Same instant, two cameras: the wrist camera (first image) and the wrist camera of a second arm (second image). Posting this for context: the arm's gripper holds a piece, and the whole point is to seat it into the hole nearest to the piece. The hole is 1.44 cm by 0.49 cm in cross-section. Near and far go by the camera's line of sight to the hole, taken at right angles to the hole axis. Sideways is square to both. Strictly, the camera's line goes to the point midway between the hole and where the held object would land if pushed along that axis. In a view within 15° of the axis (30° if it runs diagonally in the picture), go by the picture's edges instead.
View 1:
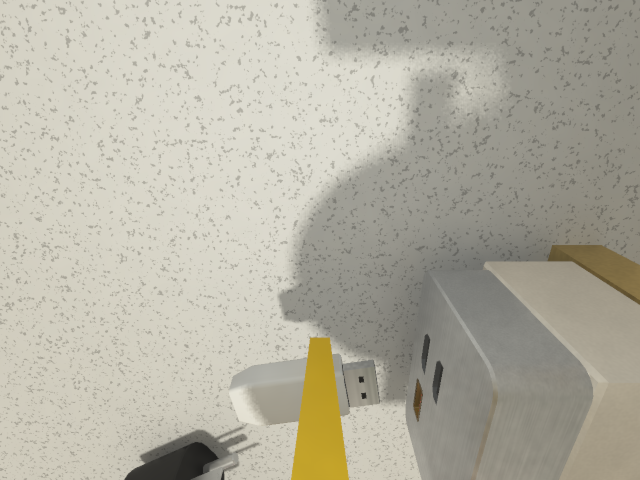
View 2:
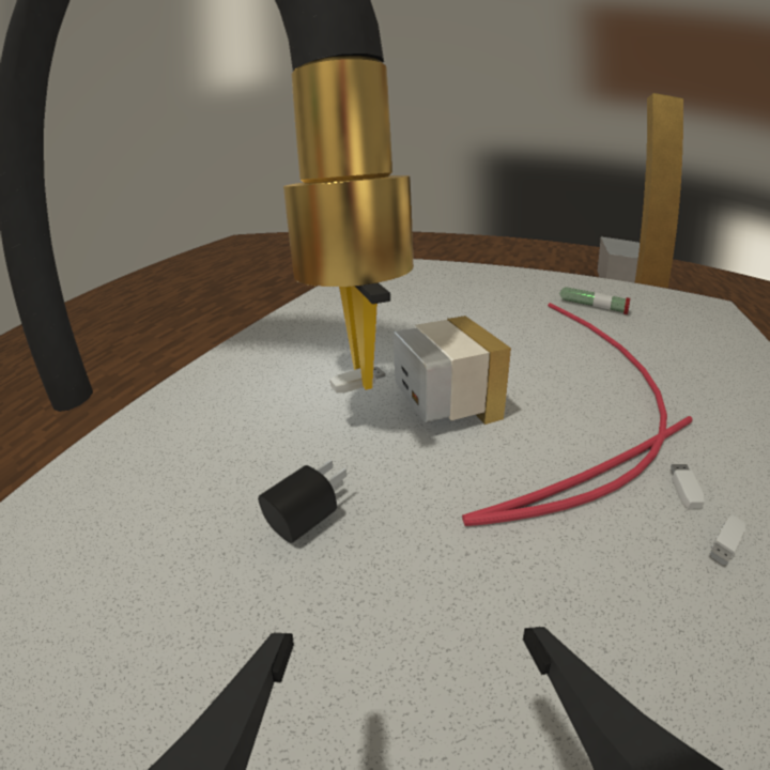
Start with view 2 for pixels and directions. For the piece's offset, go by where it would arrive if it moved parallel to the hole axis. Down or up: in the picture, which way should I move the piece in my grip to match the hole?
down
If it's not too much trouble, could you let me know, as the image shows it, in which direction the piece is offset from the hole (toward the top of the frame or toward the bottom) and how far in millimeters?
Toward the top of the frame, 3.5 mm
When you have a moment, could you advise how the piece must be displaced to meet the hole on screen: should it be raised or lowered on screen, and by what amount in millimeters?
Lowered, 3.5 mm
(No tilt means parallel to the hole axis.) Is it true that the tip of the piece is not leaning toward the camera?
Yes
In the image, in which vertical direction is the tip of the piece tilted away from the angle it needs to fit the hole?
Up
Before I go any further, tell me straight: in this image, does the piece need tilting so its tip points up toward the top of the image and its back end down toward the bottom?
No
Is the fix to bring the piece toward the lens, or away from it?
Toward the lens, 1.3 mm.
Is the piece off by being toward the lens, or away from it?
Away from the lens, 1.3 mm.
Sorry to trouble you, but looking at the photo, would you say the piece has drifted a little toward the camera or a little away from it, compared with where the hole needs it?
away
